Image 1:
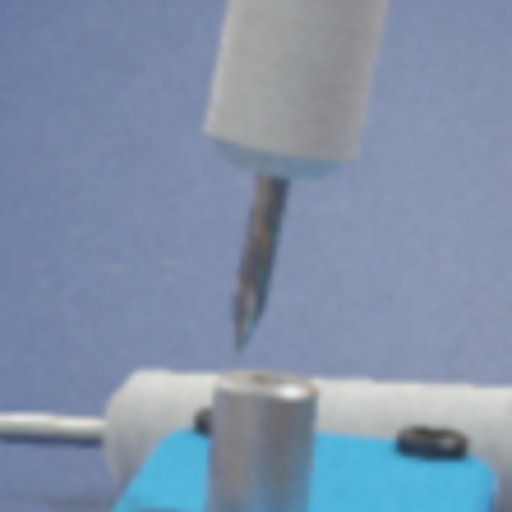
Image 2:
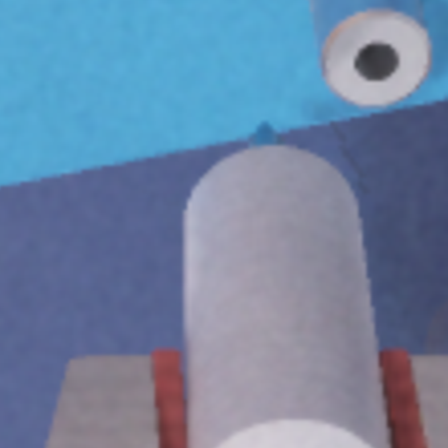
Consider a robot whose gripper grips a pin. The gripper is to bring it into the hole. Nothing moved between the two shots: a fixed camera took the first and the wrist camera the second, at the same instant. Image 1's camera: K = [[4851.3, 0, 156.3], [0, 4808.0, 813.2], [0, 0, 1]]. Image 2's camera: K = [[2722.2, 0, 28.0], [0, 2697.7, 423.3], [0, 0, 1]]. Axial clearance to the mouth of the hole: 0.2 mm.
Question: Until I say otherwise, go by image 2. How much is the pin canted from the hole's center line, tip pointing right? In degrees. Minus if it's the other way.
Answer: +1
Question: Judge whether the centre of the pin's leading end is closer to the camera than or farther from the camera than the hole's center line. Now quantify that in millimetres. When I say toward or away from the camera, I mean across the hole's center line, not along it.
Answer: 3 mm farther
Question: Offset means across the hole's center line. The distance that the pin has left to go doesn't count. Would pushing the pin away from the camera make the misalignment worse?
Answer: Yes
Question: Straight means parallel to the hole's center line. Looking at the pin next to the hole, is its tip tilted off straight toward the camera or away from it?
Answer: Its tip is tilted off away from the camera.
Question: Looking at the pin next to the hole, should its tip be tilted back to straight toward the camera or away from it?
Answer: Its tip should be tilted back toward the camera.
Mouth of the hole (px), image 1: [267, 379]
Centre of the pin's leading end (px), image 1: [239, 354]
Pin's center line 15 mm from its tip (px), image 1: [277, 160]
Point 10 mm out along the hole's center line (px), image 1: [278, 246]
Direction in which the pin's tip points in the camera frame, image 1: [-0.18, 0.95, 0.26]
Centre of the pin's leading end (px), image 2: [264, 123]
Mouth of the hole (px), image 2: [376, 61]
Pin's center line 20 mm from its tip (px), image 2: [273, 249]
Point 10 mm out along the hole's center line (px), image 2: [392, 133]
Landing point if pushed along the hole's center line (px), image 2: [264, 121]
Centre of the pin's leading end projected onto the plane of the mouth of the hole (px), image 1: [239, 356]
